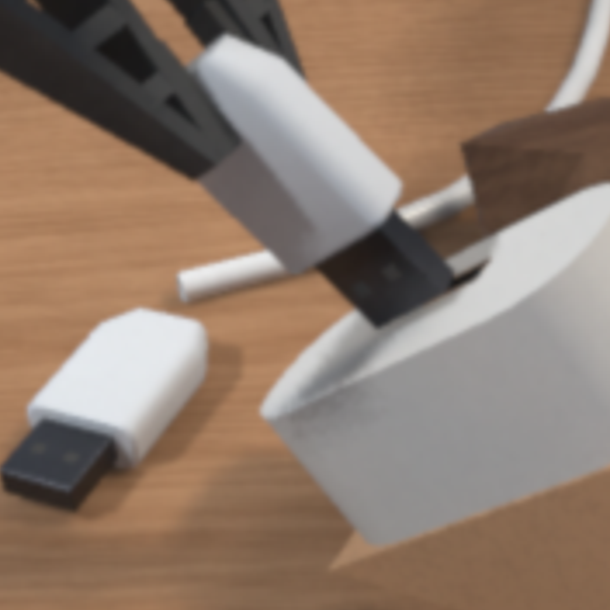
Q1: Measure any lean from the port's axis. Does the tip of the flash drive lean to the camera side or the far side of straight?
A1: It leans to the far side, by 5°.
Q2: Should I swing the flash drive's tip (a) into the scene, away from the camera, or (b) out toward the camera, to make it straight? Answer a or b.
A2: b
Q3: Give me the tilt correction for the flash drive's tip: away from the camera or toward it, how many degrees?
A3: Toward the camera, 5°
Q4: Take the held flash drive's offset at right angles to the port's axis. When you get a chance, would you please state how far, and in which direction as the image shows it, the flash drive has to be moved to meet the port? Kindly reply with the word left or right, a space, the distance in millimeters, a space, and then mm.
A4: right 4 mm
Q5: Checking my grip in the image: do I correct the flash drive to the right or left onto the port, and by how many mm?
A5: Right, 4 mm
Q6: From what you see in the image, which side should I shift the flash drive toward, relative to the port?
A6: The right
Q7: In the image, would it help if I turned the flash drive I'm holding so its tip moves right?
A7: No
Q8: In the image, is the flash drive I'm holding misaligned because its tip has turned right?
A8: Yes
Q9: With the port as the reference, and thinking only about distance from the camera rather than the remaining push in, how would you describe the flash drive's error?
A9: Closer to the camera than the target
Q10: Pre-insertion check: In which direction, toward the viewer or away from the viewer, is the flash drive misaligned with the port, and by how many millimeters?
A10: Toward the viewer, 3 mm
